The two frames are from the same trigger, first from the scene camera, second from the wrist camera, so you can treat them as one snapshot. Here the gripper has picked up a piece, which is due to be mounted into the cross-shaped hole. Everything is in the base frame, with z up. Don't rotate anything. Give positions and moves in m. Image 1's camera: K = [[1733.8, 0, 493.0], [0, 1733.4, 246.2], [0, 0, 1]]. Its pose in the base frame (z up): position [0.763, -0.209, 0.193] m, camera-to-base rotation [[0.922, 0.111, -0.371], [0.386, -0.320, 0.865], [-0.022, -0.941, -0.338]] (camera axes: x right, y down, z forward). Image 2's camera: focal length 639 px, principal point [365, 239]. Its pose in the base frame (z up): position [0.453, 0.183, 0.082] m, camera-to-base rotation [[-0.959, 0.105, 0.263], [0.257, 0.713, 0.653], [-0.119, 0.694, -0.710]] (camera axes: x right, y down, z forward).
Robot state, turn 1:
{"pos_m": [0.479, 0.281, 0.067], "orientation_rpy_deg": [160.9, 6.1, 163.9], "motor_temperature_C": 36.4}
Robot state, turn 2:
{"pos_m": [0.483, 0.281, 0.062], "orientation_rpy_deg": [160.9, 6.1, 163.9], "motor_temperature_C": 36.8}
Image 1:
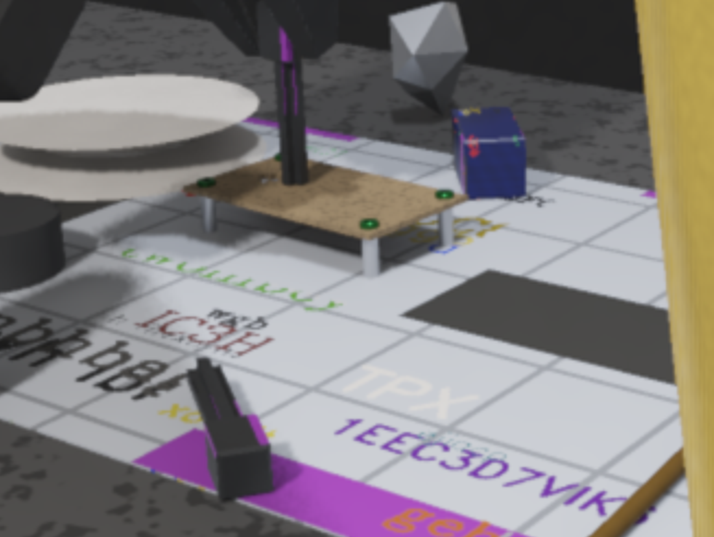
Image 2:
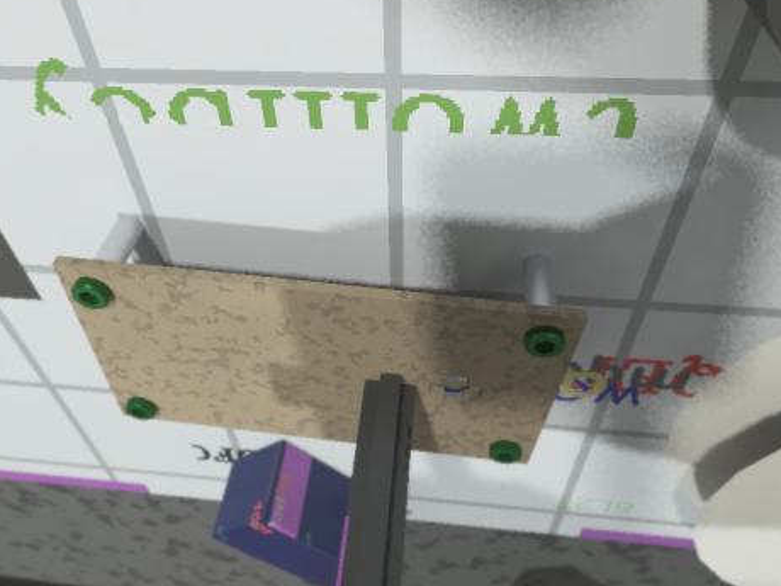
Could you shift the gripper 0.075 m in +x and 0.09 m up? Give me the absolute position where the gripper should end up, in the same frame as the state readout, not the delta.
[0.558, 0.281, 0.152]
